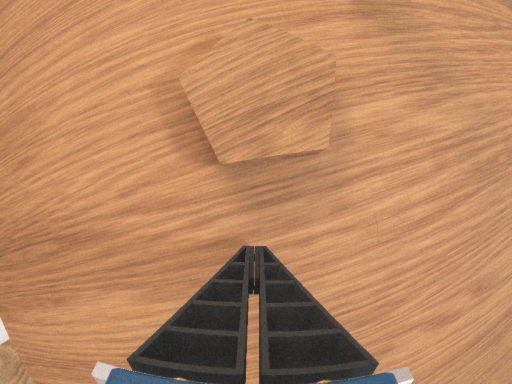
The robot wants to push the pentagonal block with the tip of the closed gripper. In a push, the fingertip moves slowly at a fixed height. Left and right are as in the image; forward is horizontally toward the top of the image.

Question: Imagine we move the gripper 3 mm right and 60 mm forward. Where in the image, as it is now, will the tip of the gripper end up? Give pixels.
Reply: (260, 138)

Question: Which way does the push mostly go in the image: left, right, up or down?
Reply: up

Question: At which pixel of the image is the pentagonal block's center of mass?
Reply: (262, 93)

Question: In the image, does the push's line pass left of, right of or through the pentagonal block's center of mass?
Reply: Through it

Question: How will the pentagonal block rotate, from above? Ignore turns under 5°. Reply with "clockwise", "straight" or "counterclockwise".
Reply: straight

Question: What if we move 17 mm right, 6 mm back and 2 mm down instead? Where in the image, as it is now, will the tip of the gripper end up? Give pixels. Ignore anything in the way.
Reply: (287, 263)

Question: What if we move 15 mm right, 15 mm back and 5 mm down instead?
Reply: (282, 277)
